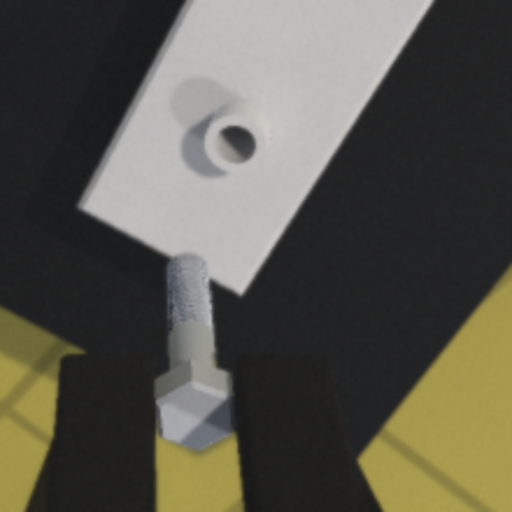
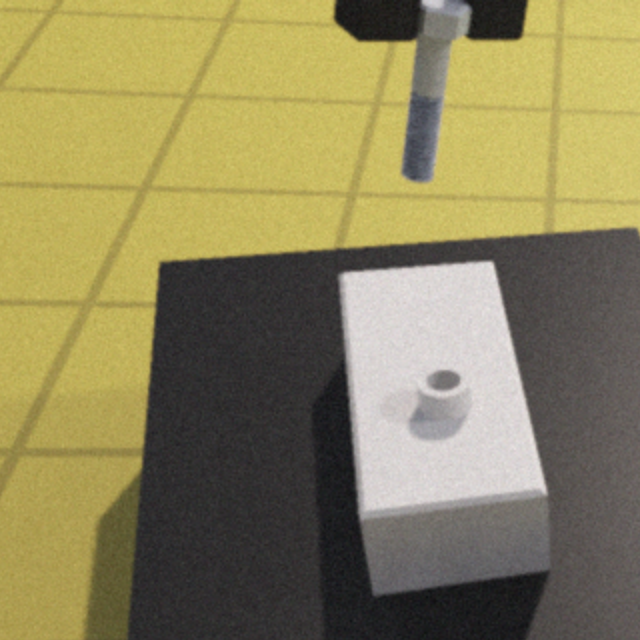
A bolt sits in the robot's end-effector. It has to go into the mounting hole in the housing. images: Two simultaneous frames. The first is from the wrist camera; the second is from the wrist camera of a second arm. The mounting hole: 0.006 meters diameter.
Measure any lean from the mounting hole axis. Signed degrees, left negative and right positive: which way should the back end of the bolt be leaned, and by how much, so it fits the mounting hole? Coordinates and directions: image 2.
-12°
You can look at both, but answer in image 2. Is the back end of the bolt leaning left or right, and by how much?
Right, 12°
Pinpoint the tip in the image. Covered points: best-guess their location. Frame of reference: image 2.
[416, 176]
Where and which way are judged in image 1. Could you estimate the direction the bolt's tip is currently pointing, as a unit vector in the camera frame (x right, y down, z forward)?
[0.00, -0.53, 0.85]
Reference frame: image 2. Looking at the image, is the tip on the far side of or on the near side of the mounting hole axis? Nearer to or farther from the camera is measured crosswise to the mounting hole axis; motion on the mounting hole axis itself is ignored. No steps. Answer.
far side
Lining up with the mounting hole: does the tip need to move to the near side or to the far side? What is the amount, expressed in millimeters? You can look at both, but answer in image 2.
1.3 mm to the near side
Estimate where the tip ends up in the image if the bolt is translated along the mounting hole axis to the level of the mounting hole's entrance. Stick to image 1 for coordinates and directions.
[236, 135]
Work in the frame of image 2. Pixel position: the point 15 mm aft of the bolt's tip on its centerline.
[428, 82]
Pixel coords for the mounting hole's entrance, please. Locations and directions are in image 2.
[443, 380]
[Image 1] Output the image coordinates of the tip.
[187, 268]
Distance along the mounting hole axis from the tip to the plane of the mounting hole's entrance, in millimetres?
38.7 mm
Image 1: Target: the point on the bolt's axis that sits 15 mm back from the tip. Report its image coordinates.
[191, 345]
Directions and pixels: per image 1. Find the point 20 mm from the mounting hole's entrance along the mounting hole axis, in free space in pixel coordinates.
[212, 207]
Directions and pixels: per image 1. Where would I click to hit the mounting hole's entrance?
[235, 144]
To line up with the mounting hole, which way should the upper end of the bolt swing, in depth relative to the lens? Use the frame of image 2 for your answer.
Toward the lens
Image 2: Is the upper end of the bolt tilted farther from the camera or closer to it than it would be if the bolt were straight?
farther
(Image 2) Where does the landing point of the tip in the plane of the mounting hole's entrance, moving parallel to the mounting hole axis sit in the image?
[439, 375]
